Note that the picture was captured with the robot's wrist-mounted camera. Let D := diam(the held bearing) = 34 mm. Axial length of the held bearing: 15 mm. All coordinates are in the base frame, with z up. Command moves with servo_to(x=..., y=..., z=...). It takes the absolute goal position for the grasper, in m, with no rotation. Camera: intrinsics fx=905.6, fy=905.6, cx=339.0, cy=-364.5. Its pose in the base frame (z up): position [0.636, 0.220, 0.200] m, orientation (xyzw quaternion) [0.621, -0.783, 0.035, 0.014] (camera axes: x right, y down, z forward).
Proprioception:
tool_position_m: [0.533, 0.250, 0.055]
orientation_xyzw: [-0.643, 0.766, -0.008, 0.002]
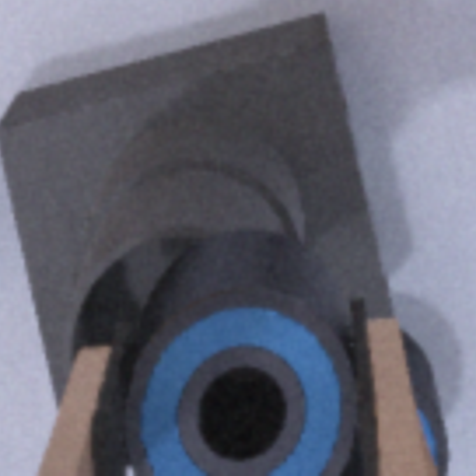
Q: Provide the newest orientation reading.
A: [-0.643, 0.766, -0.008, 0.002]

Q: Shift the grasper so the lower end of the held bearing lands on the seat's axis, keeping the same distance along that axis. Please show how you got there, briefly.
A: Now at [0.533, 0.250, 0.055]
Move by [0.001, 0.011, 0.000]
x: 0.533 + 0.001 = 0.534
y: 0.250 + 0.011 = 0.261
z: 0.055 + 0.000 = 0.055
Answer: servo_to(x=0.534, y=0.261, z=0.055)
